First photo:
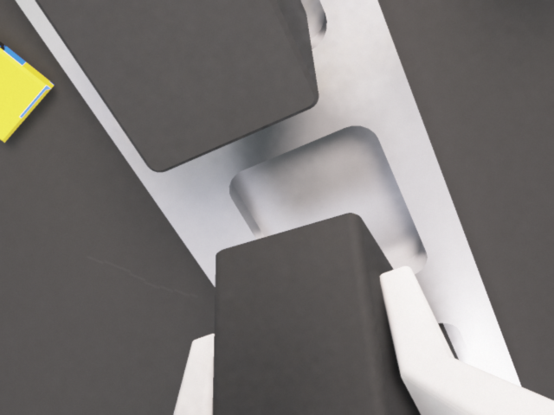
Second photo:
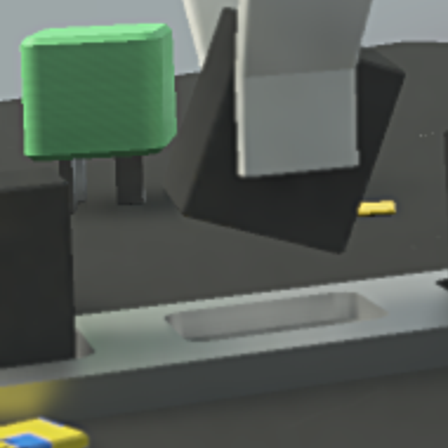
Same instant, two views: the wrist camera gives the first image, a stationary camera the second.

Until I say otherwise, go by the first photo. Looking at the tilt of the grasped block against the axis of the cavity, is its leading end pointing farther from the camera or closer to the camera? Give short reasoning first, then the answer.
Leading end at (319, 275)
20 mm back along its center line: (330, 379)
If it were straight, that would be at (327, 355)
The difference has a component of 30.4 px farther from the camera
At about 4.2 px/mm, that's 30.4 / 4.2 = 7.2 mm
Its tail end leans asin(7.2 / 20) = 21° that way, so its leading end points closer to the camera
Answer: Closer
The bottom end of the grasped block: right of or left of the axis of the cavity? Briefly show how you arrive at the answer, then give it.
Leading end at (319, 275), cavity at (331, 226)
Gap along the axis ≈ 20.9 mm
Pushed straight in, it lands at (314, 214)
Its miss has a component of 16.3 px left
Scale that way ≈ 4.58 px/mm
Offset = 16.3 / 4.58 = 3.6 mm
Answer: Left
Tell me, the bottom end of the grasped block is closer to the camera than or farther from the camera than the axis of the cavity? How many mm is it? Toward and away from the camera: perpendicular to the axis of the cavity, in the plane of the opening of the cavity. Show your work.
The first photo: leading end at (319, 275), cavity at (331, 226)
The second photo: leading end at (251, 220), cavity at (275, 315)
Let g be the gap along the axis, d the offset away from the first photo's camera, and s the offset to the right in the first photo
s ≈ -3.6 mm
In the first photo it looks 8.9 mm out along the axis: 0.58 g + 0.82 d + 0.02 s = 8.9
In the second photo it looks 19.8 mm out along the axis: 0.98 g - 0.02 d + 0.2 s = 19.8
Solving: g = 20.9 mm, d = -3.8 mm
Answer: 3.8 mm closer
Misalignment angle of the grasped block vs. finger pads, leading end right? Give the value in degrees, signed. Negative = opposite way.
7
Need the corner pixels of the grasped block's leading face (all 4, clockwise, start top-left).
(216, 250), (354, 211), (408, 296), (294, 323)
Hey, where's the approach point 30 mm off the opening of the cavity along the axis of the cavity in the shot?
(344, 322)
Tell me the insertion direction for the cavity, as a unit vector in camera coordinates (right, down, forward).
[0.00, -0.55, 0.84]
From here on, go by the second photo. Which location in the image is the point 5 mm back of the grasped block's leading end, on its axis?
(259, 197)
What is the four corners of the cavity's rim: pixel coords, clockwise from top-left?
(159, 314), (353, 289), (395, 316), (189, 344)
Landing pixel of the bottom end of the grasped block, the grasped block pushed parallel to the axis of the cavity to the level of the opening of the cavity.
(255, 320)
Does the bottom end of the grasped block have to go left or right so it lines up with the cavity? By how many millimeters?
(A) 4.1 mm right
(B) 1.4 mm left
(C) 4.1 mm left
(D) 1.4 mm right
A
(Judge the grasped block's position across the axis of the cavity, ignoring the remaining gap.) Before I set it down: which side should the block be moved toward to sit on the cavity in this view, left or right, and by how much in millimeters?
Right, 4.1 millimeters
